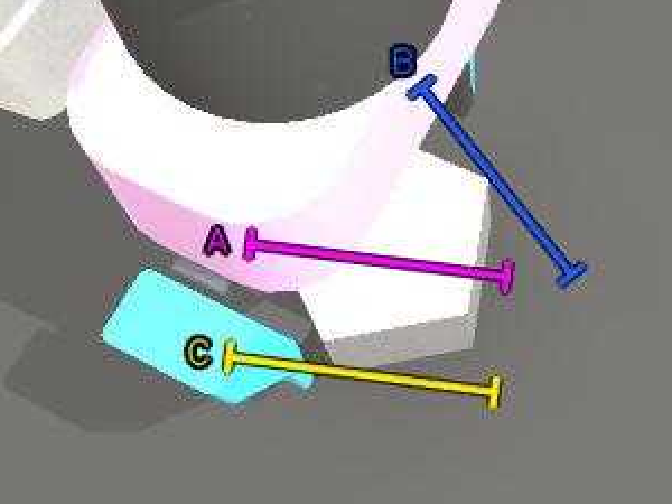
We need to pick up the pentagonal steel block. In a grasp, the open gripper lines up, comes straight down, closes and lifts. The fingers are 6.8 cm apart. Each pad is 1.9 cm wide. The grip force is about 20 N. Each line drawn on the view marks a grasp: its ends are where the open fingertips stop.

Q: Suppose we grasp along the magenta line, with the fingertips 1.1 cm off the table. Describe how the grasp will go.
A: It's held firmly, and lifts cleanly.
